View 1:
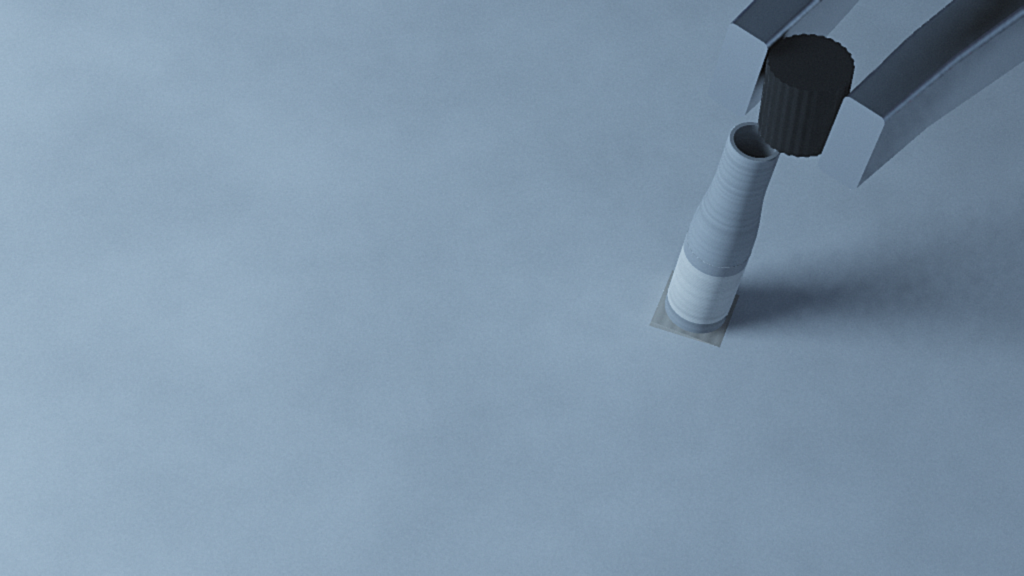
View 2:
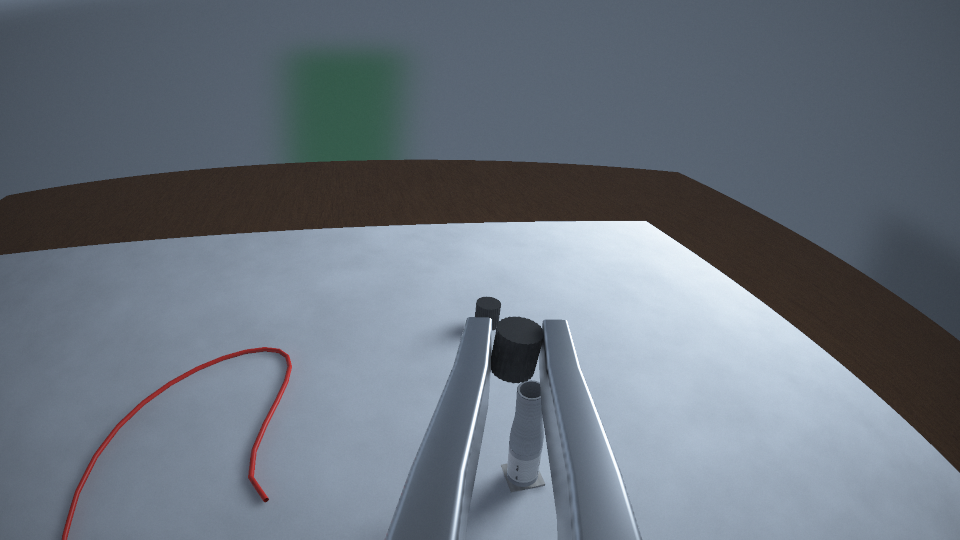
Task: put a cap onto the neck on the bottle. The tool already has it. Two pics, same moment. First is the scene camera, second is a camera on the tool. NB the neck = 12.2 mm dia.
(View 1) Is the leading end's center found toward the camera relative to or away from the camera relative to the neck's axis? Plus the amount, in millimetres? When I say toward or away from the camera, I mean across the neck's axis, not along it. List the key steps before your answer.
View 1: leading end at [799, 128], neck at [755, 141]
View 2: leading end at [511, 368], neck at [531, 389]
Let g be the gap along the axis, d the offset away from view 1's camera, and s the offset to the right in view 1
s ≈ 8.1 mm
In view 1 it looks 5.8 mm out along the axis: 0.71 g + 0.7 d - 0.01 s = 5.8
In view 2 it looks 7.9 mm out along the axis: 0.72 g - 0.63 d - 0.29 s = 7.9
Solving: g = 11.4 mm, d = -3.2 mm
Final answer: toward, 3.2 mm
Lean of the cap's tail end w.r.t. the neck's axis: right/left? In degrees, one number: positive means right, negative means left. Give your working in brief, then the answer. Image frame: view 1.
Leading end at [799, 128]
10 mm back along its center line: [805, 93]
If it were straight, that would be at [812, 96]
The difference has a component of 6.8 px left
At about 4.74 px/mm, that's 6.8 / 4.74 = 1.4 mm
Its tail end leans asin(1.4 / 10) = 8° that way, so its leading end points right
Final answer: -8
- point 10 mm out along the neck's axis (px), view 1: [766, 110]
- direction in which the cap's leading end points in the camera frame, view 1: [0.00, 0.66, 0.75]
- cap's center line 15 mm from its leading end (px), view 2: [518, 338]
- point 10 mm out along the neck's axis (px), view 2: [533, 372]
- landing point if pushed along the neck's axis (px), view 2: [510, 388]
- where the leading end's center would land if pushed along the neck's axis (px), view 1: [786, 163]
